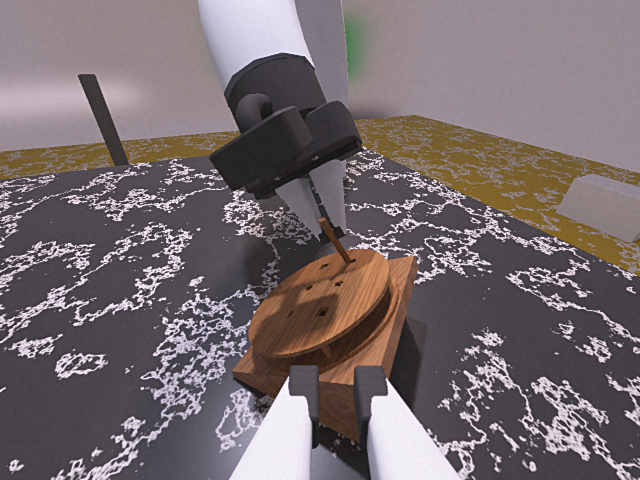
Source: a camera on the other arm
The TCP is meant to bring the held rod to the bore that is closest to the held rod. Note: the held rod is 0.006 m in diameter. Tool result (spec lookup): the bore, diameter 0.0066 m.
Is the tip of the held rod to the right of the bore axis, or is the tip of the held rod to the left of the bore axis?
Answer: left
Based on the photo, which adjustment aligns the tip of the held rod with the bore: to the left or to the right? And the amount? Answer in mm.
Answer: 3.1 mm right
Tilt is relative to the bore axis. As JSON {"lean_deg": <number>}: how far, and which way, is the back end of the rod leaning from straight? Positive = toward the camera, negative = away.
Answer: {"lean_deg": 18.8}
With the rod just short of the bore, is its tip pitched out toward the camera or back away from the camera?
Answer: Back away from the camera
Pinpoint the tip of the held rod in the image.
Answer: (348, 261)
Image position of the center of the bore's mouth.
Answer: (352, 261)
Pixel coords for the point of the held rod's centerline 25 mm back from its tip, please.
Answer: (336, 243)
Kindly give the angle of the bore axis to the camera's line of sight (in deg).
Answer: 65.1
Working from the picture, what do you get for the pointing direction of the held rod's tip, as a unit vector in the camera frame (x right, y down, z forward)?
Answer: [0.46, 0.66, 0.59]
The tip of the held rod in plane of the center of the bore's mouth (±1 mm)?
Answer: yes
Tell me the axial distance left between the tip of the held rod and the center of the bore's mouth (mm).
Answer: 0.9
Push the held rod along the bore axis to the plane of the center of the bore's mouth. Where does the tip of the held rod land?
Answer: (348, 262)
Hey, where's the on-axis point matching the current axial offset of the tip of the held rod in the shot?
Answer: (351, 260)
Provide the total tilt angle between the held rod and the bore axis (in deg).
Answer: 19.1
